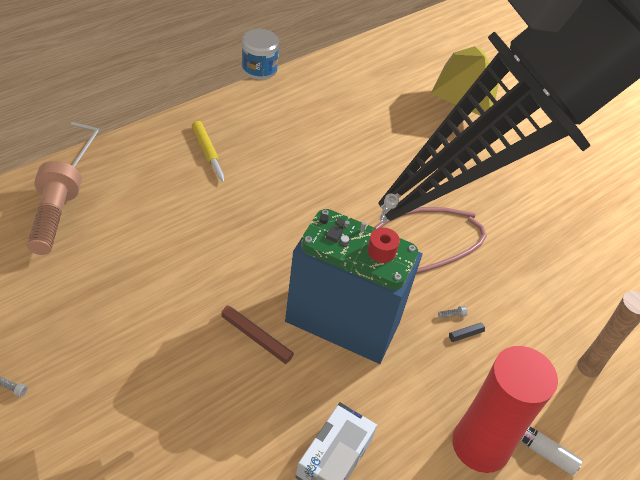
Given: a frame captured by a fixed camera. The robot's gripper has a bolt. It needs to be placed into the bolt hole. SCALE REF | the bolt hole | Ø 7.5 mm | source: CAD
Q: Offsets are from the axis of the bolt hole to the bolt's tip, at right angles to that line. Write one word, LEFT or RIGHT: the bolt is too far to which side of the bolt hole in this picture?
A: LEFT
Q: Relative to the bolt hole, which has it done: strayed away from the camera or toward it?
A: away
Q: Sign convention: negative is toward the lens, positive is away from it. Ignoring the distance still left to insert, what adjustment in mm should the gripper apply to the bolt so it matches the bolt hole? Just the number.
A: -1.6
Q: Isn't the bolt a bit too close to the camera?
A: No
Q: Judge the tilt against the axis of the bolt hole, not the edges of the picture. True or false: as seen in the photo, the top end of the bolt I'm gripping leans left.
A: False
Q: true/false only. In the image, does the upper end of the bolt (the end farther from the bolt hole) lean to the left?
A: false
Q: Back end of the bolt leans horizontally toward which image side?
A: Right
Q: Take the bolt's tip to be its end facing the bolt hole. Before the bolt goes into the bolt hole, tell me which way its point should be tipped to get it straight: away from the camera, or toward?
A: Toward
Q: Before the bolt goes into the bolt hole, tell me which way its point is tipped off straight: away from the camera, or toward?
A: Away
